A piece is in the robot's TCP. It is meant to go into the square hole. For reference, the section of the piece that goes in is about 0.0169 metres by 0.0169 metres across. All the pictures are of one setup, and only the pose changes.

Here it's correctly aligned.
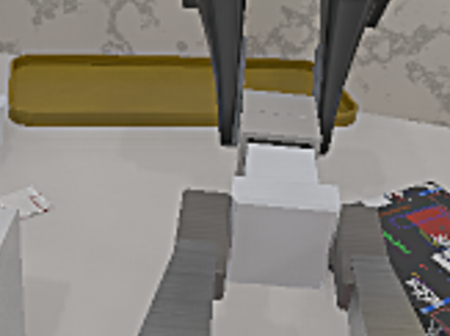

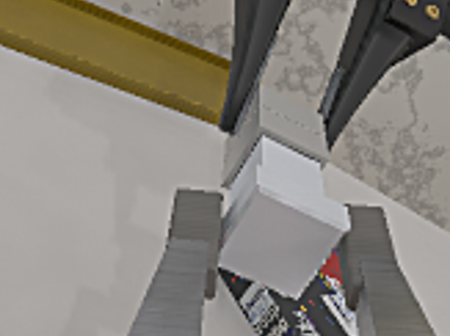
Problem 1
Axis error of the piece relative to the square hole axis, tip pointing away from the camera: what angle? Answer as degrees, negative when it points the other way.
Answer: 0
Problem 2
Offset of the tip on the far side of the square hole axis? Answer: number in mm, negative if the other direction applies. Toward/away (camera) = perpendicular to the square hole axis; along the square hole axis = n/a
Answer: 0.0
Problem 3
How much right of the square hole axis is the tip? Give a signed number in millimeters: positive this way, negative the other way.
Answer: 0.1

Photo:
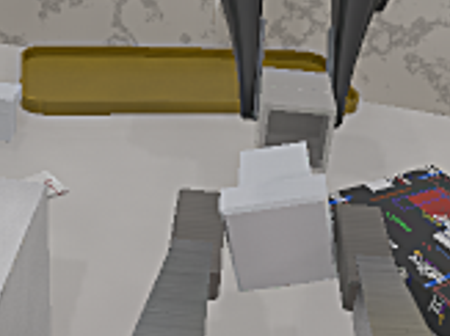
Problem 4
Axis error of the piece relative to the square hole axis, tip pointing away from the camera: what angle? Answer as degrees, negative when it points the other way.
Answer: 0
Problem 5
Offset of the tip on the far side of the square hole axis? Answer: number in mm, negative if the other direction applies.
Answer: -1.4
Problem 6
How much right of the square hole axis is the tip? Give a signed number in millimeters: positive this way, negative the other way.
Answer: -5.5

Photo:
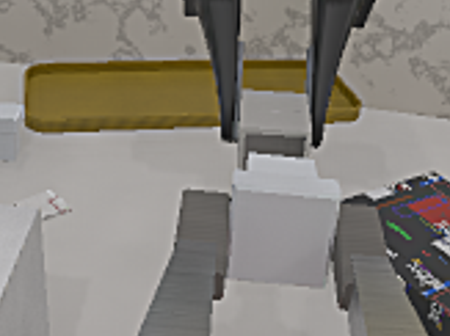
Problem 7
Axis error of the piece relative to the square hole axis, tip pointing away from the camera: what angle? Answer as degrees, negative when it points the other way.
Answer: 10
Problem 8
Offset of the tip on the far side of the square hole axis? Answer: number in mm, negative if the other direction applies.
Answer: -4.5
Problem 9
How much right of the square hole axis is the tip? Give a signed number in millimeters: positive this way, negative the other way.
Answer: 0.8

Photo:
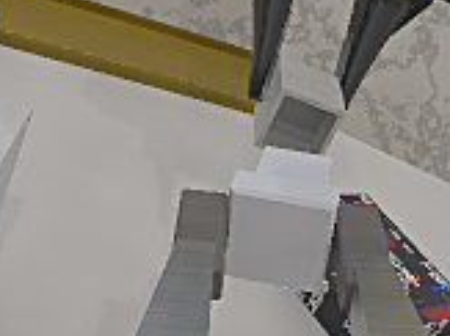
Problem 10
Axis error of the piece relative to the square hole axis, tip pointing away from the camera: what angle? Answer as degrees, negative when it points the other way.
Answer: 6
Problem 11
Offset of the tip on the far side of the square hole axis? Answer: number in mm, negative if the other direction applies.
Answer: -0.5
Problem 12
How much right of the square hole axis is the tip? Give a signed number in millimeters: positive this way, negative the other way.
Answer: -2.9

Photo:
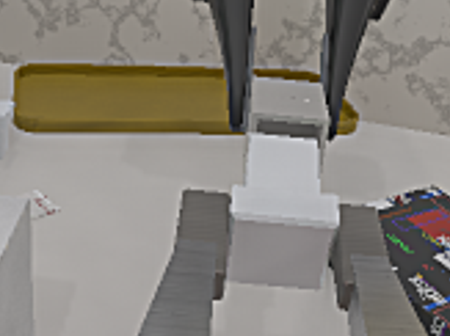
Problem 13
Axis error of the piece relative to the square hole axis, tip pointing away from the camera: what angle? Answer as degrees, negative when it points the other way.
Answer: -14
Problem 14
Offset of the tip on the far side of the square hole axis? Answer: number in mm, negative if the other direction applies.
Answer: -2.2
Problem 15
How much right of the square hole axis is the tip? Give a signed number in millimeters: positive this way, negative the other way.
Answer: -1.9
